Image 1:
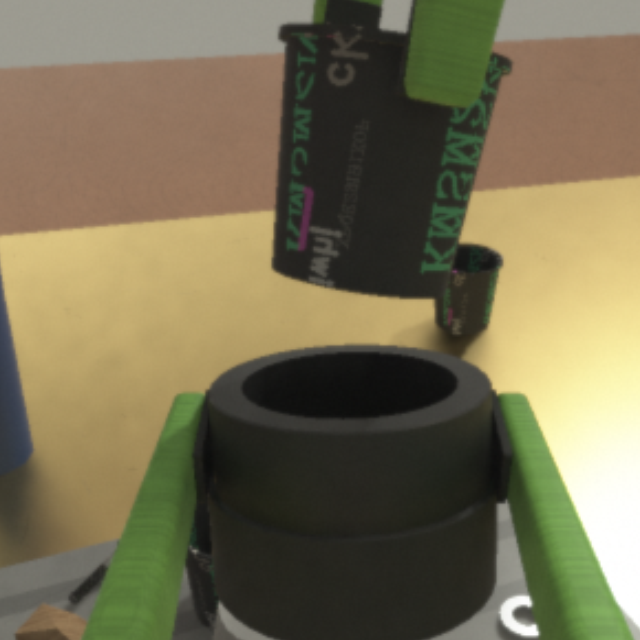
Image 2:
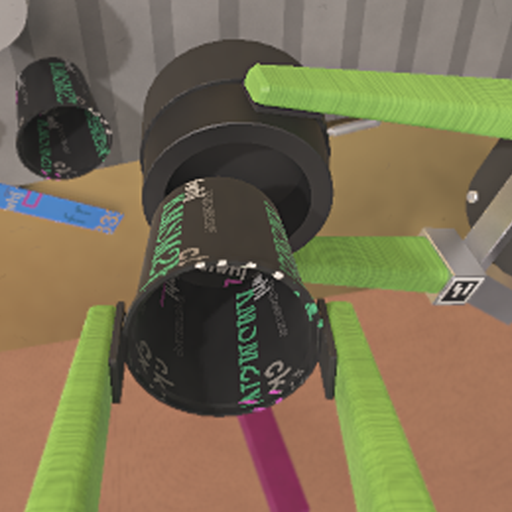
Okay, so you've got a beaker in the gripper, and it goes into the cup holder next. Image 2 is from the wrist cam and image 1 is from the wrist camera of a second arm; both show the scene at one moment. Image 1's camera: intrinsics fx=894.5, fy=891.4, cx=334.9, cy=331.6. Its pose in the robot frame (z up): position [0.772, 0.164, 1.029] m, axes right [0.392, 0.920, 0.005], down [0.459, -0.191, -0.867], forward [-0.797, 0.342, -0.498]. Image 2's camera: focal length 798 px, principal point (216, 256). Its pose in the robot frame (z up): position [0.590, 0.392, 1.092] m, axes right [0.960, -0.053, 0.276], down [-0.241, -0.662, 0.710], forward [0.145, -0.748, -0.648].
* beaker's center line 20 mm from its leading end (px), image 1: (374, 182)
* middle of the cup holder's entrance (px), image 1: (349, 381)
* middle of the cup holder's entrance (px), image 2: (237, 202)
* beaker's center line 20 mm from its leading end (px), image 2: (218, 277)
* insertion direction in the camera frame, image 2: [-0.02, -0.70, 0.71]
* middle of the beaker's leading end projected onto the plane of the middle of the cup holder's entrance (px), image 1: (360, 369)

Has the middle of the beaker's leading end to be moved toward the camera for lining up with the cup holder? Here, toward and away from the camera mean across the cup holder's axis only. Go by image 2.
no

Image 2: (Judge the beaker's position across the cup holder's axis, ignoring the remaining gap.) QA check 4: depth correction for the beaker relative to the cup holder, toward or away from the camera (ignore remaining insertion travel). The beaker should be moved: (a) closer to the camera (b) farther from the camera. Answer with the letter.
b
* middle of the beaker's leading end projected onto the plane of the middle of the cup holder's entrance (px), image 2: (214, 189)
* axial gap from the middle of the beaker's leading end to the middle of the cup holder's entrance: 19.3 mm

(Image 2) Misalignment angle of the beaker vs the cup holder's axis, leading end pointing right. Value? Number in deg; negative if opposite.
-1
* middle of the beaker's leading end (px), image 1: (358, 279)
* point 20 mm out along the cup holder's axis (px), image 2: (240, 249)

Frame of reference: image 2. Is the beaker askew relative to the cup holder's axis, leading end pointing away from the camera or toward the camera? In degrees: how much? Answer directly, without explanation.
11 degrees away
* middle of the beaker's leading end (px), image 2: (216, 234)

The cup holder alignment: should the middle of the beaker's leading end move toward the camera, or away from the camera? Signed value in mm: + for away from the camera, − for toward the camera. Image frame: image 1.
-8.0

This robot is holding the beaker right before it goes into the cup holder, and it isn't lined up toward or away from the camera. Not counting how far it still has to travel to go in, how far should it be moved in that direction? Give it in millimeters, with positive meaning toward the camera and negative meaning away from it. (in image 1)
+8.0 mm

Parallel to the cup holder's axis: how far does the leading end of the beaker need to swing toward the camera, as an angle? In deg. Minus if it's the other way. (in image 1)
-3

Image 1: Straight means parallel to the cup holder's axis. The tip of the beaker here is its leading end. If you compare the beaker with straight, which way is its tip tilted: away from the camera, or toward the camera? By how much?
Toward the camera, 3 degrees
